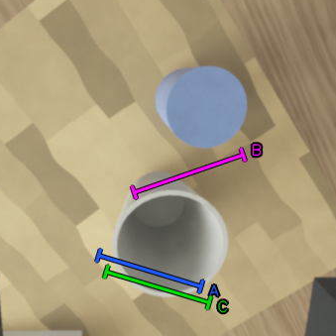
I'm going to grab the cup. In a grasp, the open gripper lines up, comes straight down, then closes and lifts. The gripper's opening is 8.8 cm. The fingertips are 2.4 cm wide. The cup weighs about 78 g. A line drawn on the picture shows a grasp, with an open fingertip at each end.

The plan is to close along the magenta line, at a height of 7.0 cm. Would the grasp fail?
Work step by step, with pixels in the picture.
Open fingertips: (134, 192) and (243, 154)
Way in: a finger hits the cup at (134, 202).
Answer: Yes.
